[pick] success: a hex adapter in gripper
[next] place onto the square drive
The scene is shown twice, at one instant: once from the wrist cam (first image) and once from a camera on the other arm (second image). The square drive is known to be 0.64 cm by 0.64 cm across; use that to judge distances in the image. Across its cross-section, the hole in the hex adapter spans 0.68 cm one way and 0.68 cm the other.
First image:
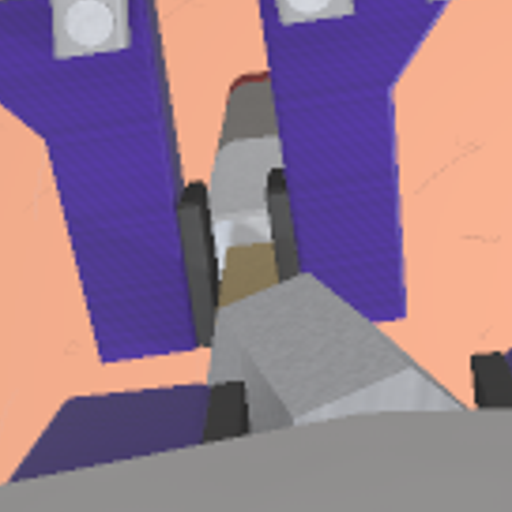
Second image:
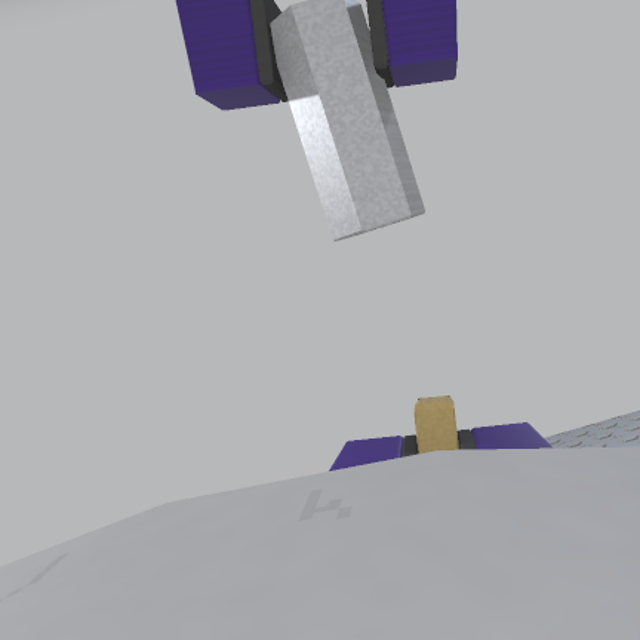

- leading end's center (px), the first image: (291, 366)
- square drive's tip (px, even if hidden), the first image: (251, 355)
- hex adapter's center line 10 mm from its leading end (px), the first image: (316, 398)
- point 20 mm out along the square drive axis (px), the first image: (245, 434)
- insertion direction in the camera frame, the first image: [0.00, -0.07, 1.00]
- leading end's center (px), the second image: (380, 227)
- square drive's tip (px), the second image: (433, 399)
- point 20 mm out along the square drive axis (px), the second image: (419, 275)
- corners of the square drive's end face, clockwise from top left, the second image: (417, 397), (449, 394), (449, 400), (416, 404)
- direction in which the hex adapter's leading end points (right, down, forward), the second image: [0.30, 0.95, 0.05]
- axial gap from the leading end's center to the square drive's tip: 27.8 mm
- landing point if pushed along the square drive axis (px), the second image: (401, 412)
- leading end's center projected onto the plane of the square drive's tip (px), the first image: (291, 268)
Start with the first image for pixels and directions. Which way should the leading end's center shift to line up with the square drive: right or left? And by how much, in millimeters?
left, 3.4 mm
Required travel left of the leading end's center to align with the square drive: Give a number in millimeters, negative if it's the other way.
3.4
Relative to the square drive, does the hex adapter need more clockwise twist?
No.
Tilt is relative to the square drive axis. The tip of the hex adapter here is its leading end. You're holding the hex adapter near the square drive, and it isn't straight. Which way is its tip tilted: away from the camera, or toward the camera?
away
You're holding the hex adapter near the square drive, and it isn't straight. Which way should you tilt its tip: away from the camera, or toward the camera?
toward
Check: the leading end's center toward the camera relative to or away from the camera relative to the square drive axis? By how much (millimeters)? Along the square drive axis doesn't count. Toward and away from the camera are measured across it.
toward, 8.4 mm
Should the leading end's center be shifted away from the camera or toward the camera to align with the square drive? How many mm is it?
away, 8.4 mm
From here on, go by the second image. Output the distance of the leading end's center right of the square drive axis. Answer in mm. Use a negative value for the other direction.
-5.1
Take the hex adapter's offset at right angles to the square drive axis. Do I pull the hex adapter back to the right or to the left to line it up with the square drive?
right
